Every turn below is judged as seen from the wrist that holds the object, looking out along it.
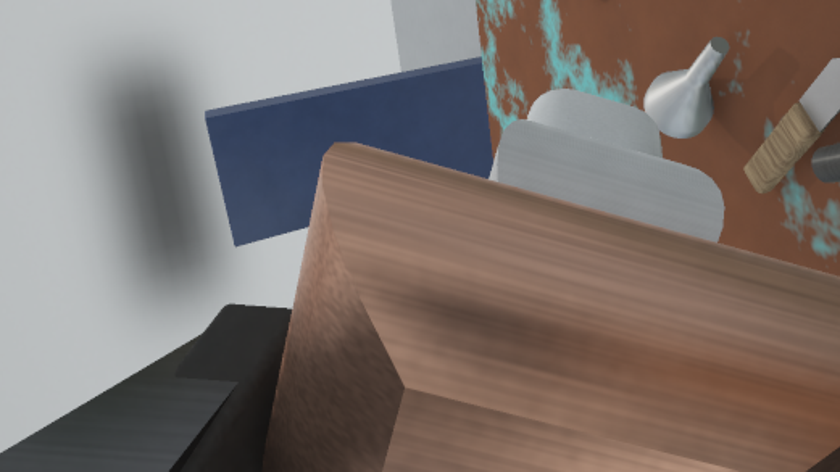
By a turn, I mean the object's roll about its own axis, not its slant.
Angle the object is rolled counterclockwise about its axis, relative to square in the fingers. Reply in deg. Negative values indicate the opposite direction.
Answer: -12.0
